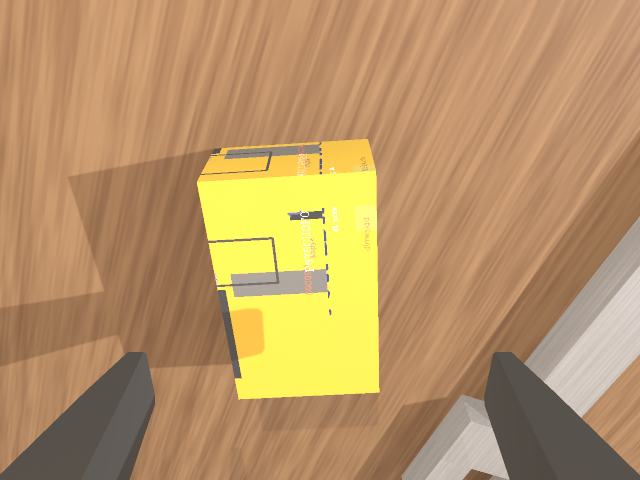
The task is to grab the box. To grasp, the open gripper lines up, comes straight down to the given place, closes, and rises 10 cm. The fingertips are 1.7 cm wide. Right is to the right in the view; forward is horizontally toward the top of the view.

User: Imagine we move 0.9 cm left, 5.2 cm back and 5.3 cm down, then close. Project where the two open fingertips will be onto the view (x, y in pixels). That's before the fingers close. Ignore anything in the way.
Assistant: (189, 378) and (405, 378)

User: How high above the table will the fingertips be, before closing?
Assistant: 0.8 cm

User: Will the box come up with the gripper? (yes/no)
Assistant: no
